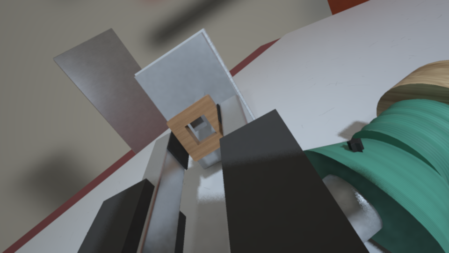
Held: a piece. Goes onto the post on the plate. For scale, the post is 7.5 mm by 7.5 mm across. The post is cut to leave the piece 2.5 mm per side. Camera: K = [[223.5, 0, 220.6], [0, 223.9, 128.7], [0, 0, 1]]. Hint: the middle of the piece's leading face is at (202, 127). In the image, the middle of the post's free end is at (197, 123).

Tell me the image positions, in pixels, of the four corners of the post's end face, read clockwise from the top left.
(188, 121), (199, 114), (206, 125), (195, 131)
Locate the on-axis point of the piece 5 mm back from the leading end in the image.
(201, 129)
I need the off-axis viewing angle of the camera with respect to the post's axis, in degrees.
24
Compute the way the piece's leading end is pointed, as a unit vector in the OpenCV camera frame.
[0.06, -0.29, 0.95]
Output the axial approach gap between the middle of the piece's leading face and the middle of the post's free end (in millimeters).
2.2
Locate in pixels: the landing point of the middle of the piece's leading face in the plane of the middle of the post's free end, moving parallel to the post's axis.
(202, 125)
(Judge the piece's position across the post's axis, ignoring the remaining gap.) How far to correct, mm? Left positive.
3.0 mm
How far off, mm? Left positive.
-3.0 mm
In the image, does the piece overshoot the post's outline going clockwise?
No.
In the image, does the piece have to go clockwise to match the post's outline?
Yes.
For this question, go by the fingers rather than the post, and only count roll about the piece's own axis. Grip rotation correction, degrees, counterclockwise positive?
-3°
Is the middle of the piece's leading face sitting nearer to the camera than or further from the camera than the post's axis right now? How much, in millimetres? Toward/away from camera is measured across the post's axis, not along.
0.5 mm further
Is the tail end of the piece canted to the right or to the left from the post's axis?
Left
